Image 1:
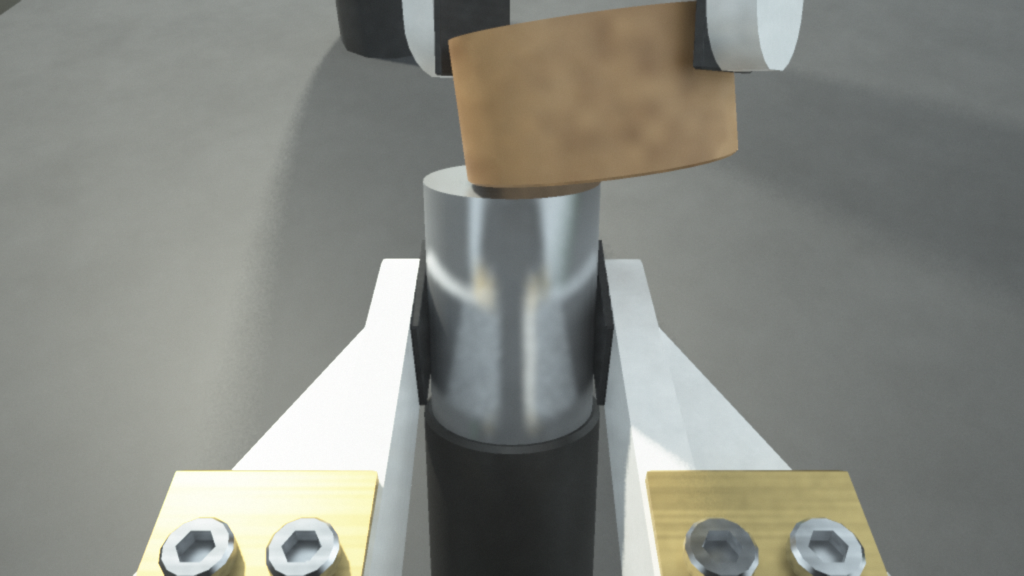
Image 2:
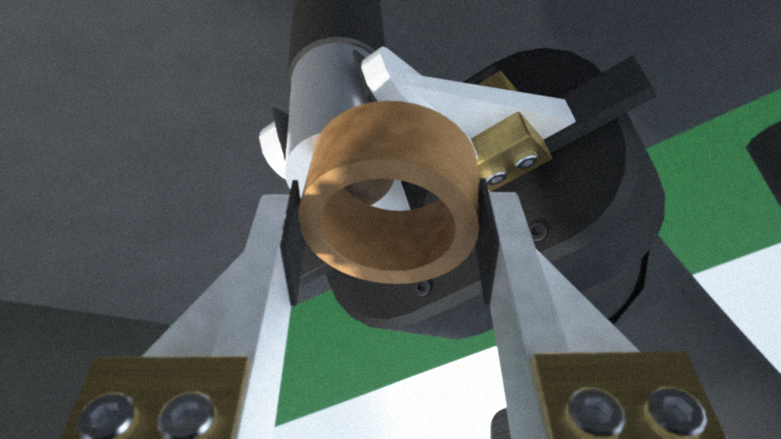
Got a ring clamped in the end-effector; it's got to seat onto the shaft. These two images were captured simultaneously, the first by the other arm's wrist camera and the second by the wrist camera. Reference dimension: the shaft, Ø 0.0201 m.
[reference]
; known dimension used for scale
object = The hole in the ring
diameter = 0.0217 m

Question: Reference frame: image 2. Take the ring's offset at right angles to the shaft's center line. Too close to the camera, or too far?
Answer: Too close.

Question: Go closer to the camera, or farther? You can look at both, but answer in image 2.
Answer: Farther.

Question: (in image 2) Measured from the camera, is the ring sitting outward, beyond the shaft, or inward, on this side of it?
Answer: Inward

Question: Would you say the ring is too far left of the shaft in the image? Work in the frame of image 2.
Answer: No

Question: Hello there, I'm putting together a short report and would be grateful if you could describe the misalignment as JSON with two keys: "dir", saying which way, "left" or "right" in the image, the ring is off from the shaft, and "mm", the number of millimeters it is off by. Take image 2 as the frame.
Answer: {"dir": "right", "mm": 9.8}

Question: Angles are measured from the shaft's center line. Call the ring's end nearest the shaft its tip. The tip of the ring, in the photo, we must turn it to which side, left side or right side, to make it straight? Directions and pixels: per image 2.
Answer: left

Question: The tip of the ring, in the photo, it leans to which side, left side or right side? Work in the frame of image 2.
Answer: right
